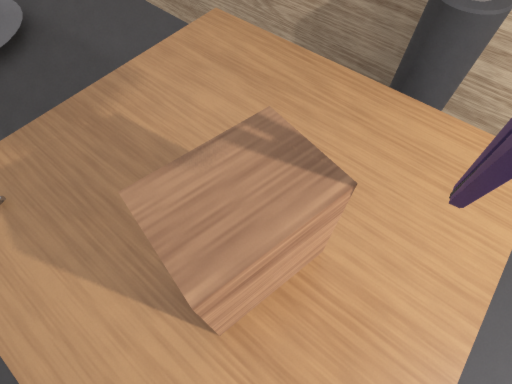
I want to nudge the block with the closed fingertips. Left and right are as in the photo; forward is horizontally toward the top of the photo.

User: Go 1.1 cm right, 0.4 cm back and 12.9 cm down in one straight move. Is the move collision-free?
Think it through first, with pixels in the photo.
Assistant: Path of the gripper's tip: (456, 198) to (377, 287)
Height above the table: 10.1 cm to -2.8 cm
After 10.2 cm, a finger hits the table at (382, 276).
Answer: No.
